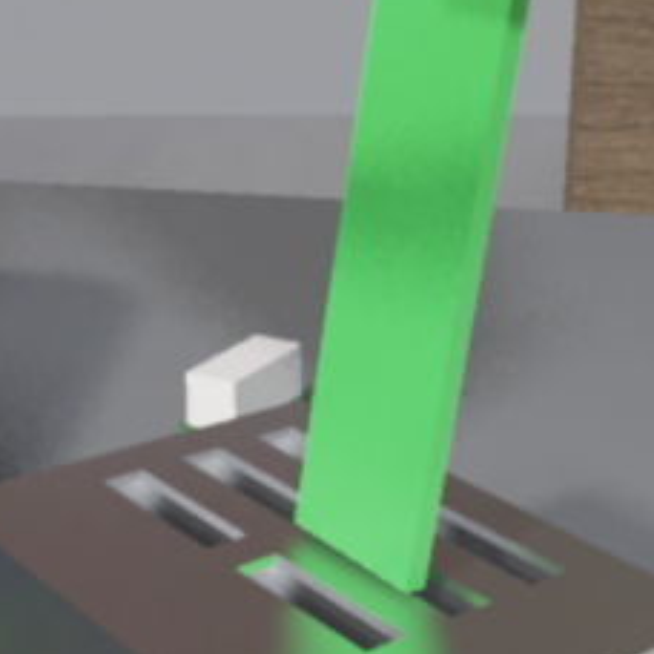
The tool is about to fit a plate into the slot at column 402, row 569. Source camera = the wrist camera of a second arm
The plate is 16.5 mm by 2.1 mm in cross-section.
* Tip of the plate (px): (357, 555)
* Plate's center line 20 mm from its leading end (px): (391, 350)
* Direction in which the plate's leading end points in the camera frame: [-0.16, 0.94, 0.31]
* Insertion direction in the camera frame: [-0.02, 0.92, 0.39]

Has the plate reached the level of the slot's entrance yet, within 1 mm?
Yes
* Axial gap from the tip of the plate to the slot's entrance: 0.5 mm
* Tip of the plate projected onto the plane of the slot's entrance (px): (357, 560)

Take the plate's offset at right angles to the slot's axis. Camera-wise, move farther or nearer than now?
Nearer

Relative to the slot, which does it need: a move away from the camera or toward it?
toward

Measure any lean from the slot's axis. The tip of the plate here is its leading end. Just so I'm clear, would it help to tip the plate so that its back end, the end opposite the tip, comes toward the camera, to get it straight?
Yes

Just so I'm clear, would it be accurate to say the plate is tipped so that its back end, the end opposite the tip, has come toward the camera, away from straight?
No

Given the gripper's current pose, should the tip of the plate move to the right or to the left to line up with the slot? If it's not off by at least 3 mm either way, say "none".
Right
